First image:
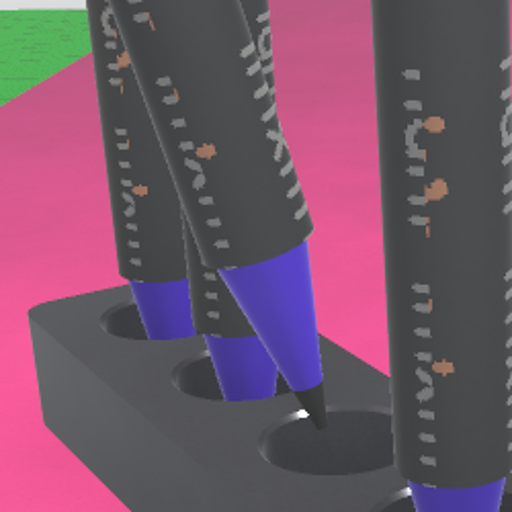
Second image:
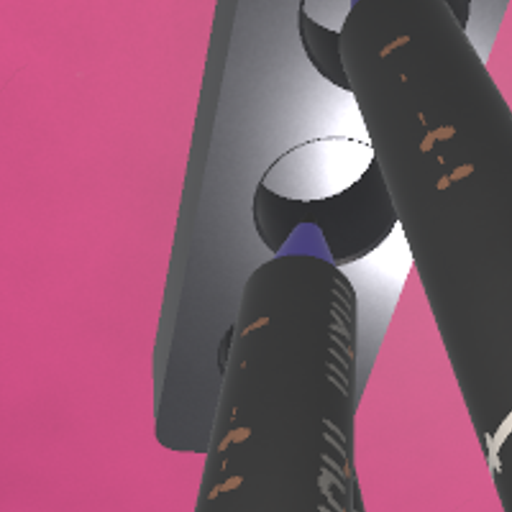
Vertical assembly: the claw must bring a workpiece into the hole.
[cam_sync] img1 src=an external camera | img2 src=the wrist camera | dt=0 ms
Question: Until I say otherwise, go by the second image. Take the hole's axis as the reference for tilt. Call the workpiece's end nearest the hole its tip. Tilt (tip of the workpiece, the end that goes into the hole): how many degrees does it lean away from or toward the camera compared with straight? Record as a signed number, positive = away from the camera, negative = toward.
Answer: 11°

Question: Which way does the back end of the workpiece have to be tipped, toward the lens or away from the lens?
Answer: Away from the lens

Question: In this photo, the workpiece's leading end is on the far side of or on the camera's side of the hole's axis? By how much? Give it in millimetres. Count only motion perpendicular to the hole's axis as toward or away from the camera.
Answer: Camera's side, 1 mm

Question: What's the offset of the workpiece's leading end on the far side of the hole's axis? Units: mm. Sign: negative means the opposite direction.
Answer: -1

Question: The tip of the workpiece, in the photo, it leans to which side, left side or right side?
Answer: right
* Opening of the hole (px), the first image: (341, 437)
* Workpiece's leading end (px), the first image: (321, 427)
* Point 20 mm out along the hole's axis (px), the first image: (333, 317)
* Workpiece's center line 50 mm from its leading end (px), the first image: (215, 120)
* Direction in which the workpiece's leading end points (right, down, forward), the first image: [0.27, 0.87, 0.41]
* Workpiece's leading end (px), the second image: (309, 216)
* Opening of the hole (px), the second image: (328, 205)
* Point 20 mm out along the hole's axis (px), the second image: (347, 274)
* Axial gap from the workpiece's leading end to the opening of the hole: 3 mm
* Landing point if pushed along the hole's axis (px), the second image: (307, 206)
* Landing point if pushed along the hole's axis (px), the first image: (323, 445)
